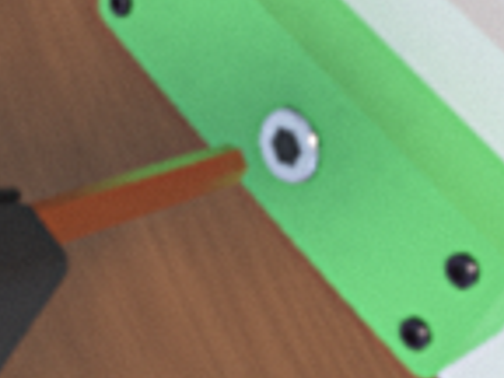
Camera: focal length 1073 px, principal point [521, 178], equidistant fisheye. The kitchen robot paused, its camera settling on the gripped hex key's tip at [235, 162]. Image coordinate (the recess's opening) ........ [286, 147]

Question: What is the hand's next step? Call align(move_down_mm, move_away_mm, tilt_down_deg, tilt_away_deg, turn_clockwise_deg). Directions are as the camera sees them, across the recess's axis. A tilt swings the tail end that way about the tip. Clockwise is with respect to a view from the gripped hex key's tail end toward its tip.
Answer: align(0.1, 0.1, 0, 0, 0)
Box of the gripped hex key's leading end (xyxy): [221, 143, 249, 181]
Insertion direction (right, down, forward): [0.52, -0.24, 0.82]

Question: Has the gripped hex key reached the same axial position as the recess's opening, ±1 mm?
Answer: No
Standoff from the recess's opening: 9.5 mm
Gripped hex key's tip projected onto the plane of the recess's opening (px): [286, 146]
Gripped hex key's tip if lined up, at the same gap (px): [234, 163]
